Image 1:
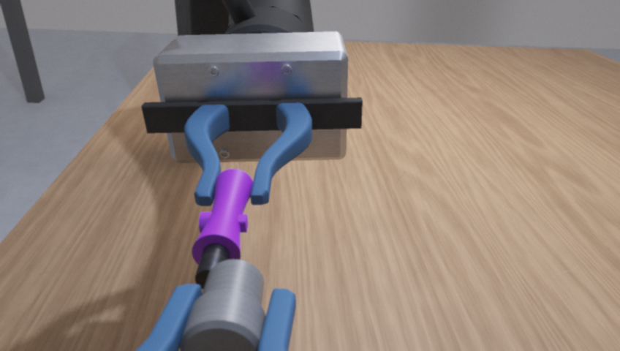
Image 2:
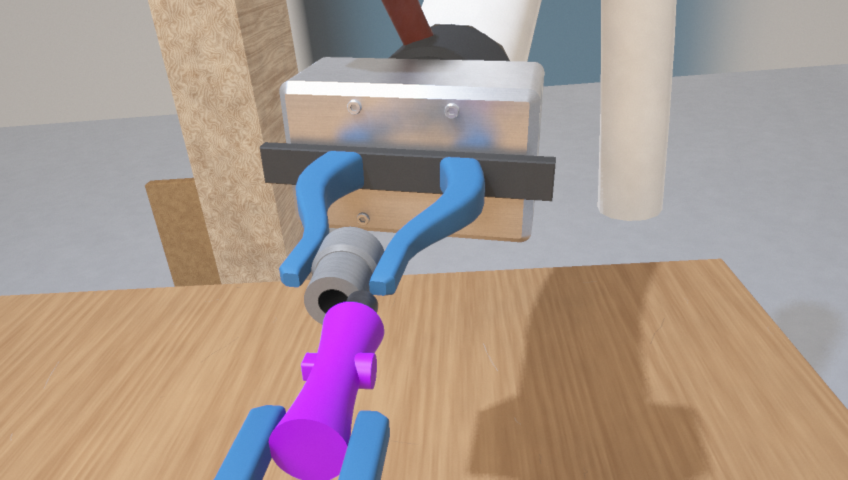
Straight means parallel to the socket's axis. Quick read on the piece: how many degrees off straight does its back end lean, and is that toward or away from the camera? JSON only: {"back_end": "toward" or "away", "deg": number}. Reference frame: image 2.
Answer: {"back_end": "toward", "deg": 3}
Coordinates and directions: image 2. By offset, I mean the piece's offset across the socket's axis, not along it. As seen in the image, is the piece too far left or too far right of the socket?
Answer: Too far right
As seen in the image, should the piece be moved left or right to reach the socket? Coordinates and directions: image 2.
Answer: Left
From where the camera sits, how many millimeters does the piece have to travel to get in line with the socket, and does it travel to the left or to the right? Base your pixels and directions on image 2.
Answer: 6.5 mm, to the left
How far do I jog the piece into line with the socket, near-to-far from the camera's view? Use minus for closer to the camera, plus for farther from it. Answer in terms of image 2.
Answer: +2.9 mm
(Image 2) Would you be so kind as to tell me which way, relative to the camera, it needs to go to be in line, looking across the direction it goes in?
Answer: Away from the camera
